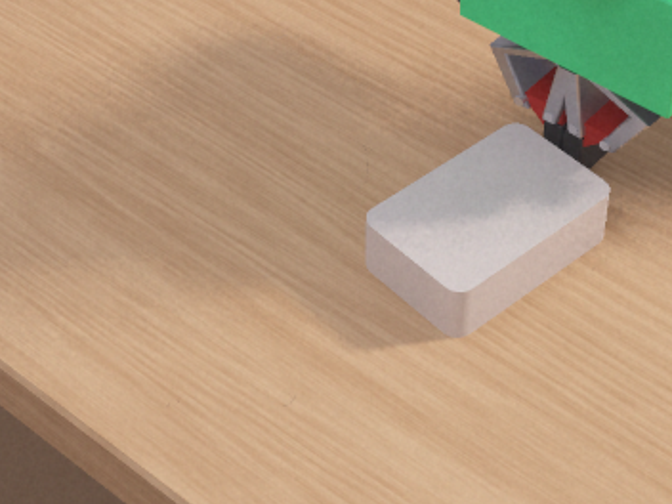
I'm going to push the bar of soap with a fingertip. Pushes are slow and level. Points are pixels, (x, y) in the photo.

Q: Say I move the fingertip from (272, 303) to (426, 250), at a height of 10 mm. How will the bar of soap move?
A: It slides along with almost no turn.
